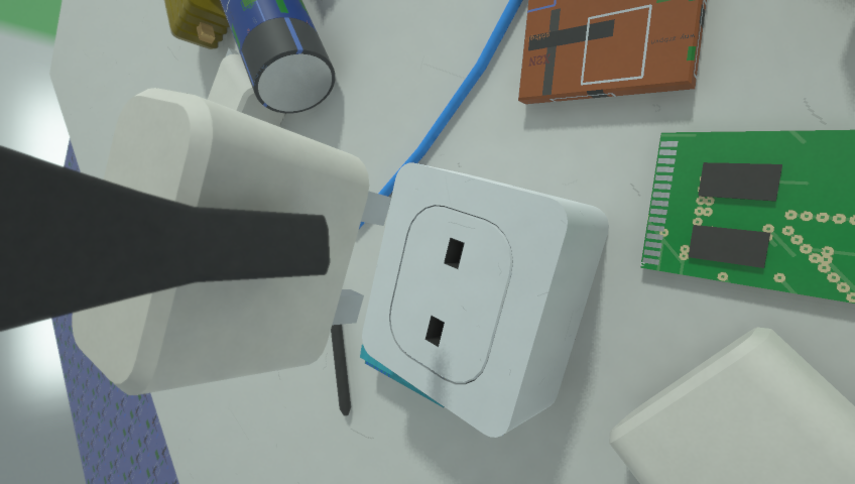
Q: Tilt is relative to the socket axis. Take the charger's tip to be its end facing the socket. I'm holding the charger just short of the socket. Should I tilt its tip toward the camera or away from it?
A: Toward the camera.
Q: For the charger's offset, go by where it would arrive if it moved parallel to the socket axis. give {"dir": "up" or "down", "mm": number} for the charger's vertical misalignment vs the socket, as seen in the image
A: {"dir": "up", "mm": 9.6}
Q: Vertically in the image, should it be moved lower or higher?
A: Lower
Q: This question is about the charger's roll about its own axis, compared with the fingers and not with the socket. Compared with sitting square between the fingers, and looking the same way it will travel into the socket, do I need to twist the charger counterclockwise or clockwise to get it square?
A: counterclockwise
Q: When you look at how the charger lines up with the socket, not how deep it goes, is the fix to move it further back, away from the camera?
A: Yes
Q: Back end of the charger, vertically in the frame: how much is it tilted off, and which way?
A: 4.1°, up
